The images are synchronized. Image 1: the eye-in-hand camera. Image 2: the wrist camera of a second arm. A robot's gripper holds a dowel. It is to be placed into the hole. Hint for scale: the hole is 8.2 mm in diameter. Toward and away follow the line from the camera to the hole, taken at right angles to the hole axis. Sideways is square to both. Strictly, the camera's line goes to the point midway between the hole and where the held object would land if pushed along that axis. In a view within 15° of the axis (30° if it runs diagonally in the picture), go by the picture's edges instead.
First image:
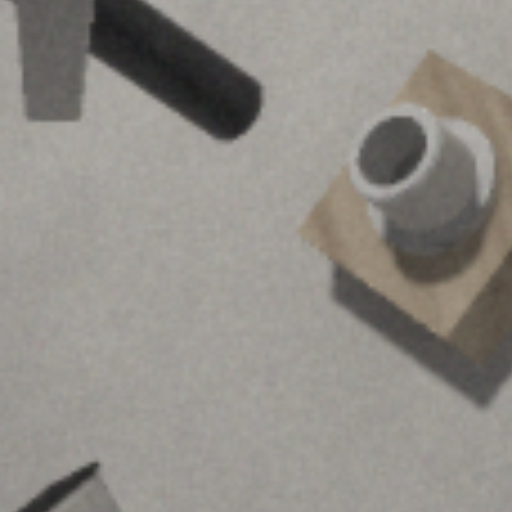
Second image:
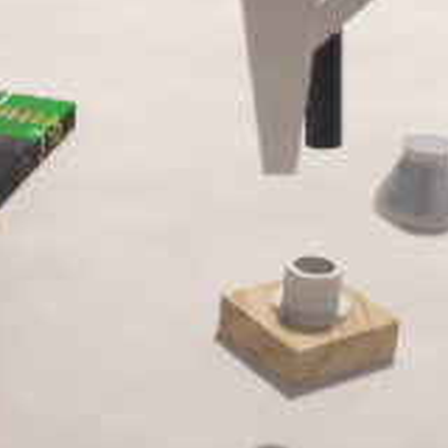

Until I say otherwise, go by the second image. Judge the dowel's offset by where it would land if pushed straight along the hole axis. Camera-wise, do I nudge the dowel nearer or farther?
farther

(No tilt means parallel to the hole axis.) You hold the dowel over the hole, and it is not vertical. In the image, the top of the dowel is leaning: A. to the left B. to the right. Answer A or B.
A

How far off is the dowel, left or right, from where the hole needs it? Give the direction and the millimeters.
0.9 mm left
